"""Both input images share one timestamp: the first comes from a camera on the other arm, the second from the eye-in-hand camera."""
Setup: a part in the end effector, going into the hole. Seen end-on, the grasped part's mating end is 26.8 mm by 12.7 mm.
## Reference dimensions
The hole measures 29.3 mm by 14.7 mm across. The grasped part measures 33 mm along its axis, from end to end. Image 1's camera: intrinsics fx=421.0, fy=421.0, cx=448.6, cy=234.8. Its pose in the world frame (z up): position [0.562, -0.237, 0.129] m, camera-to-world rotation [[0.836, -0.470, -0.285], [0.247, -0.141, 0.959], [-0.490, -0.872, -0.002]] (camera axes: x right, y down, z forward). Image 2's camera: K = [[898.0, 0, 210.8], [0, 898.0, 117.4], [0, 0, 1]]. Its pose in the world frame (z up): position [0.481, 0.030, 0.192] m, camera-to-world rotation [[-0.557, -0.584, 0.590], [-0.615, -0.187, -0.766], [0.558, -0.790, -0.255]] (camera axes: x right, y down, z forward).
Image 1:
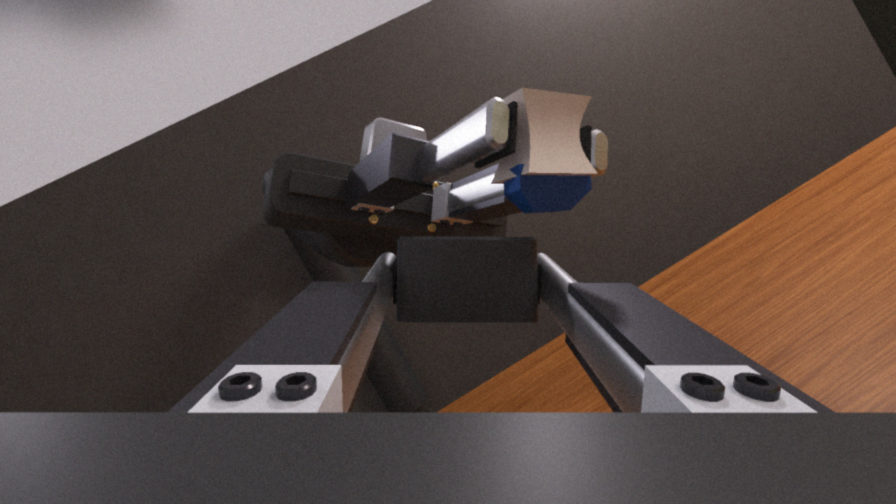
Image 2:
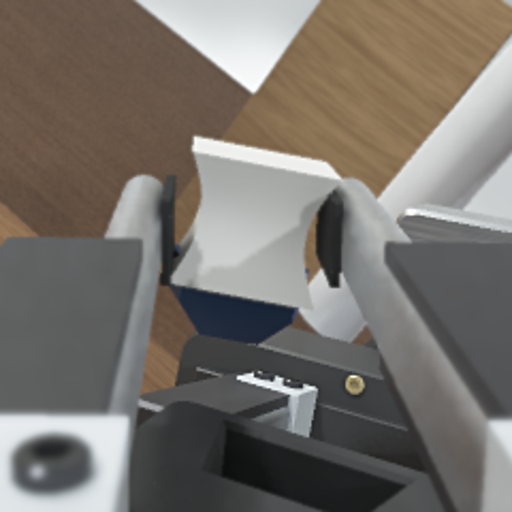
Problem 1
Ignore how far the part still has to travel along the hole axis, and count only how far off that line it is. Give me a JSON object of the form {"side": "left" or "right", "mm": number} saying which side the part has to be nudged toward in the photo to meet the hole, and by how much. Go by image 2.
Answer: {"side": "right", "mm": 13.6}

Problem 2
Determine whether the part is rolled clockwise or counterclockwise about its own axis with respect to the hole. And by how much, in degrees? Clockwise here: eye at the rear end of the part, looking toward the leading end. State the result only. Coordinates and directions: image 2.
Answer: counterclockwise, 26°

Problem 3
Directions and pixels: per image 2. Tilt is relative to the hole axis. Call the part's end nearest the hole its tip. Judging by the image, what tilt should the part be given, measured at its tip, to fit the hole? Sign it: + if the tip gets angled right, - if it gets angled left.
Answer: 5°

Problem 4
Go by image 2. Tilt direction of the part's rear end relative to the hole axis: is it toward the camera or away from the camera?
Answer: away

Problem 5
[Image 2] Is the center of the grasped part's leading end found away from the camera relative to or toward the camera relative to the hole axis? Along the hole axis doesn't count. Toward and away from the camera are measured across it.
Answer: away
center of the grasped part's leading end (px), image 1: x=545, y=211
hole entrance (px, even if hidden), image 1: x=461, y=238
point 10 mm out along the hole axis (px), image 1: x=461, y=211
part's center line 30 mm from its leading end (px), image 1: x=537, y=114
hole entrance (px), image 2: x=297, y=470
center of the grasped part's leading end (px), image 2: x=227, y=333
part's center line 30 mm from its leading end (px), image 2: x=260, y=175
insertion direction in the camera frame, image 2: [-0.10, 0.99, 0.12]
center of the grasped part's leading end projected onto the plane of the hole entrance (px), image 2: x=224, y=366
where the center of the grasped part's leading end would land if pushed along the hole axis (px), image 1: x=545, y=232
